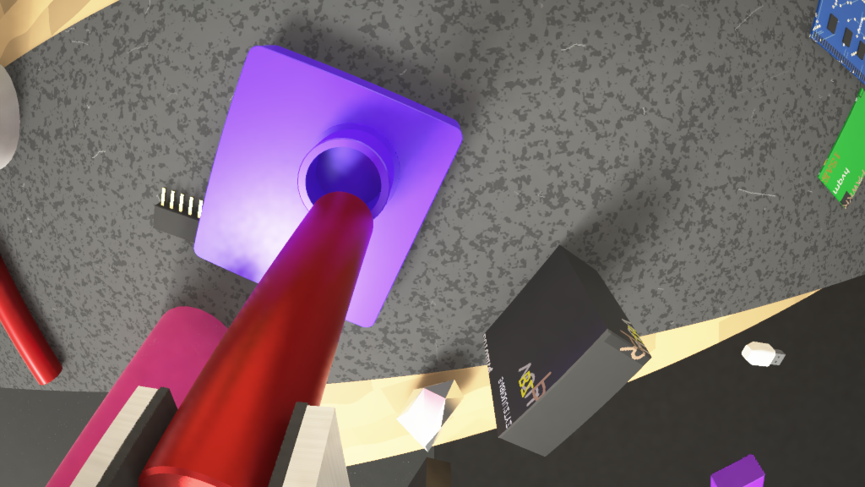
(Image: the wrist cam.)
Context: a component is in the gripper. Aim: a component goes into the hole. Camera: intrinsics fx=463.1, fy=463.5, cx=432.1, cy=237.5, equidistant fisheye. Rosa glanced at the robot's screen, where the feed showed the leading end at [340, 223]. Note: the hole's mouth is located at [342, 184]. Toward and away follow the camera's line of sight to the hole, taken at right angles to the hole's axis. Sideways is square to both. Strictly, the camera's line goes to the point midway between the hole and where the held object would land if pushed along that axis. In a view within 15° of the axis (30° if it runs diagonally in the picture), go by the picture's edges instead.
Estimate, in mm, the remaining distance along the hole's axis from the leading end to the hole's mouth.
2.3 mm

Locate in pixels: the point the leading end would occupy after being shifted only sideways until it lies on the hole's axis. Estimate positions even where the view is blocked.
[341, 186]

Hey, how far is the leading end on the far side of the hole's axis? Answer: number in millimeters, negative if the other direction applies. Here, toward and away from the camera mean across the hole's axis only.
11.3

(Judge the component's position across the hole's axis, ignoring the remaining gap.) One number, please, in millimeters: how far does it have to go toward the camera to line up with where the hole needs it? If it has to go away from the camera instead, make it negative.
+11.3 mm

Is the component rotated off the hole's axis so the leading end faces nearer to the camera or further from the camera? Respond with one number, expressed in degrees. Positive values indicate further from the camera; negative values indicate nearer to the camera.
0

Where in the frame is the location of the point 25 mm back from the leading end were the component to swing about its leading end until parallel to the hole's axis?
[324, 254]

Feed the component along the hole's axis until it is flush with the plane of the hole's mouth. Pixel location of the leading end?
[342, 220]

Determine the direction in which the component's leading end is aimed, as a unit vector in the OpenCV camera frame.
[0.00, -0.39, 0.92]
